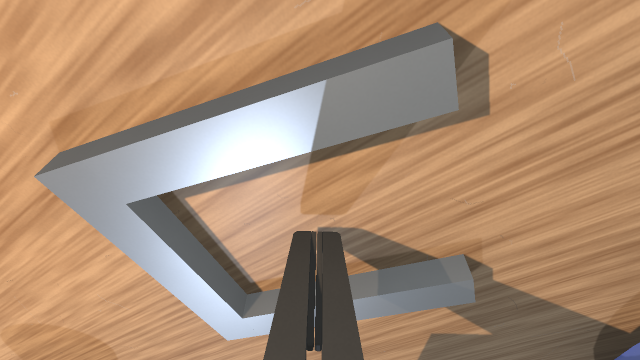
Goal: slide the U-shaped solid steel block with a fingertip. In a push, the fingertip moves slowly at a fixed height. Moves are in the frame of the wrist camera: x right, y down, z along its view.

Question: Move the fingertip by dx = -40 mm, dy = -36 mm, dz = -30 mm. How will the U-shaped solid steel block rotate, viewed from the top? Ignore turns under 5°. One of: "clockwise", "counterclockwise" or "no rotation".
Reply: counterclockwise

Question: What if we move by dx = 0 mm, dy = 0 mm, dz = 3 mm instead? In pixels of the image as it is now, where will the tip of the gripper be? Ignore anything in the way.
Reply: (317, 233)
